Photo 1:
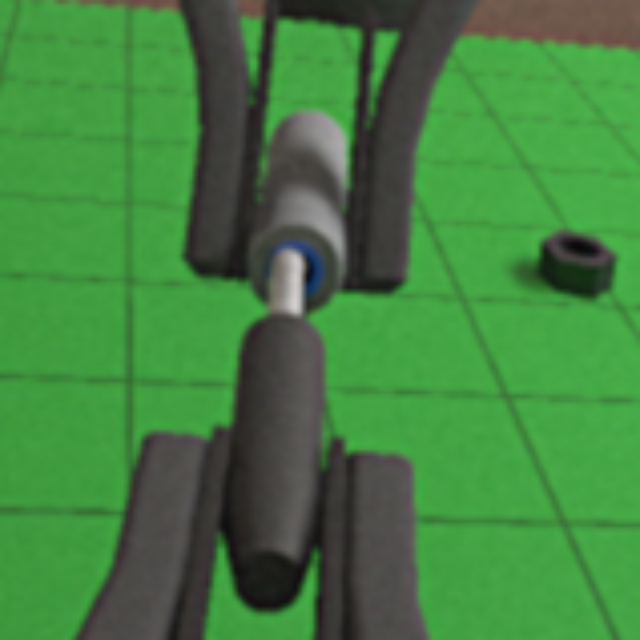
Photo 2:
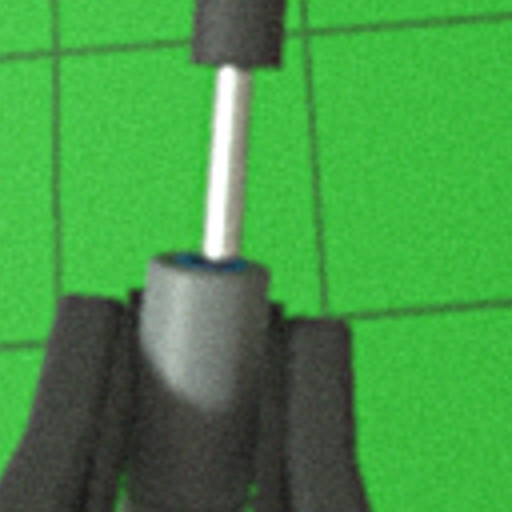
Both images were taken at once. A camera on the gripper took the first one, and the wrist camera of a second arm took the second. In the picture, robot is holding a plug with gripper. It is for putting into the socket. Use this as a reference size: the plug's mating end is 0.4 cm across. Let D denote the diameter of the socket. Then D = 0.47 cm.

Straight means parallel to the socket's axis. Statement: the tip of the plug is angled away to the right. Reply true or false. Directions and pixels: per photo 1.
false
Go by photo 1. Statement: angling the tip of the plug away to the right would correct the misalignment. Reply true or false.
true
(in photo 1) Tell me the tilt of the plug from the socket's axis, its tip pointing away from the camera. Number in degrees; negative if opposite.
-7
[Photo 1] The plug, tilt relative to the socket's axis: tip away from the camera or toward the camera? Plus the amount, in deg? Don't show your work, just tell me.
7° toward
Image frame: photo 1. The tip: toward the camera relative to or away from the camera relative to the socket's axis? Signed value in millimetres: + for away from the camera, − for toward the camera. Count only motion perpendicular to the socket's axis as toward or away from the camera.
-1
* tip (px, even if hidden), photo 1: (287,261)
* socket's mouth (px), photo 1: (295,270)
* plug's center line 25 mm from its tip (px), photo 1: (279,393)
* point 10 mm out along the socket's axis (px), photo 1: (291,307)
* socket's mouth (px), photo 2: (210,262)
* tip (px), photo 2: (221,261)
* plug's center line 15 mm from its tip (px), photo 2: (233,96)
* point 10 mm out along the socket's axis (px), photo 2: (222,152)
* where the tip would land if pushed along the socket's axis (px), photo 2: (221,265)
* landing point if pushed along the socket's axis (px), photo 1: (287,260)
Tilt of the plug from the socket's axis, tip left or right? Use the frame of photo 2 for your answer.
right
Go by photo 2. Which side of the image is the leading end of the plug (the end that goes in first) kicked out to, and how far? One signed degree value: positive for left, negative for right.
-2°
